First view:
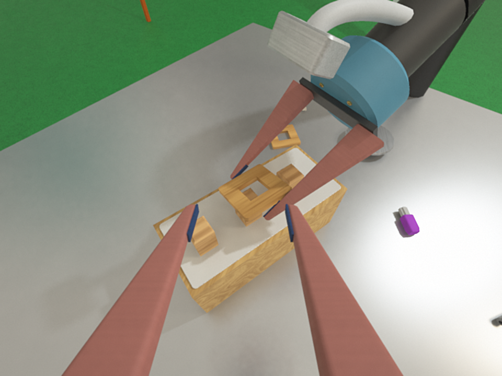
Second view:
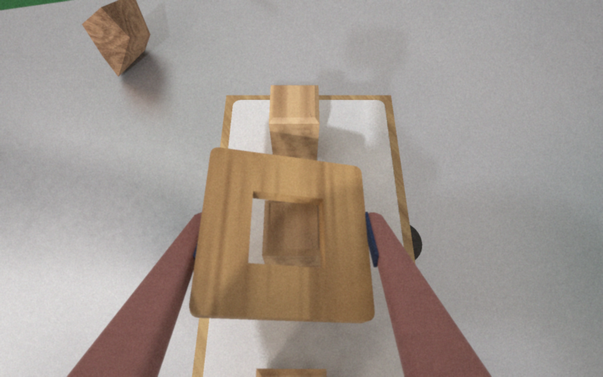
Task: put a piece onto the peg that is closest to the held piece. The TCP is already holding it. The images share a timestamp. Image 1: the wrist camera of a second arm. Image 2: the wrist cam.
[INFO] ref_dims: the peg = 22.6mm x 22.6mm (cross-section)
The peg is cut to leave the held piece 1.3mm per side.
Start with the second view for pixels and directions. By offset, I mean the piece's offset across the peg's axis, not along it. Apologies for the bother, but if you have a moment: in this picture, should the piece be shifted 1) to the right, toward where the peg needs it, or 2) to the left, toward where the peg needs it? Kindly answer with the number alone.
1
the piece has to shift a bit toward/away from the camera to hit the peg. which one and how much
away, 6.8 mm
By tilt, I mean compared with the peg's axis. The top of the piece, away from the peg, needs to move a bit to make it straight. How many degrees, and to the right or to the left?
14° to the left
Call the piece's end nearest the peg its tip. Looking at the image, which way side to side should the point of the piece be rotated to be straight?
Right
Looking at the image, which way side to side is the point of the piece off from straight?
Left
